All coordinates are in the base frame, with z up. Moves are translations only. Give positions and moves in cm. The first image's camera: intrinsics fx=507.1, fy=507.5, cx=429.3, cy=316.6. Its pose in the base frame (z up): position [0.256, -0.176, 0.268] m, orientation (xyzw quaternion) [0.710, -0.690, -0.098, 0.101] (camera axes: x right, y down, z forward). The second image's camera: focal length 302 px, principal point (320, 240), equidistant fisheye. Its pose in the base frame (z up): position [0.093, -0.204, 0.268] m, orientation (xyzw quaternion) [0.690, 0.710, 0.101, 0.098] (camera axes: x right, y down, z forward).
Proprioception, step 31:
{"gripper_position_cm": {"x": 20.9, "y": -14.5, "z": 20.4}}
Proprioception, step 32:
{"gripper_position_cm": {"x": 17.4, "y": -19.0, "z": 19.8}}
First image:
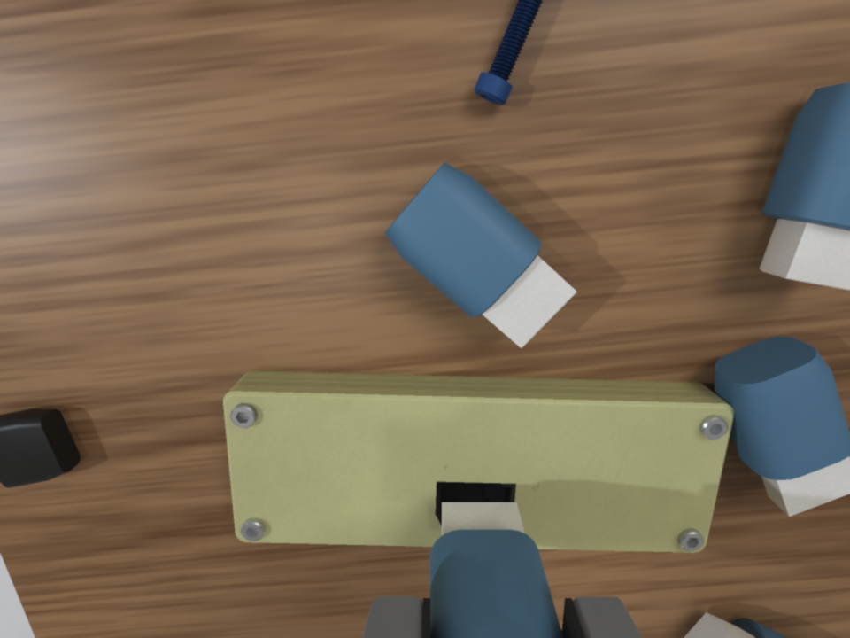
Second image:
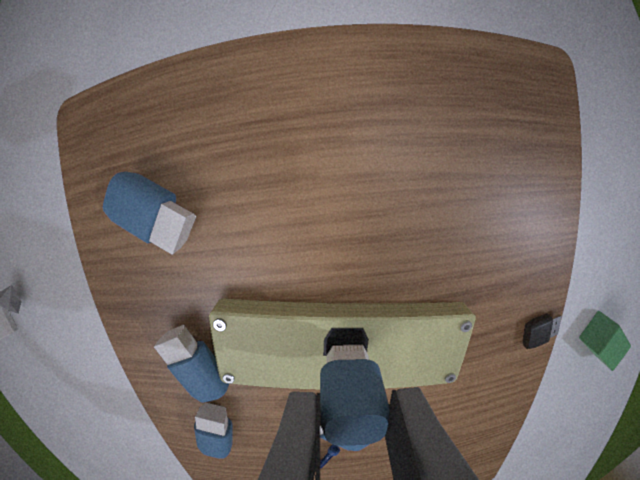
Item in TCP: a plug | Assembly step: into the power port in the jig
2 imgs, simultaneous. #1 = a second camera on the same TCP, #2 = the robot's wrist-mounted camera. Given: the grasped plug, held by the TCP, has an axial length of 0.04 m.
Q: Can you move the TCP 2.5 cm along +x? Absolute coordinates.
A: {"x": 19.9, "y": -19.0, "z": 19.8}
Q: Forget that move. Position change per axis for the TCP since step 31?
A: {"x": -3.5, "y": -4.5, "z": -0.6}
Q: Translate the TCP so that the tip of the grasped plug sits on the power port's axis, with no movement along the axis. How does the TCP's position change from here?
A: {"x": -0.2, "y": 0.0, "z": 0.0}
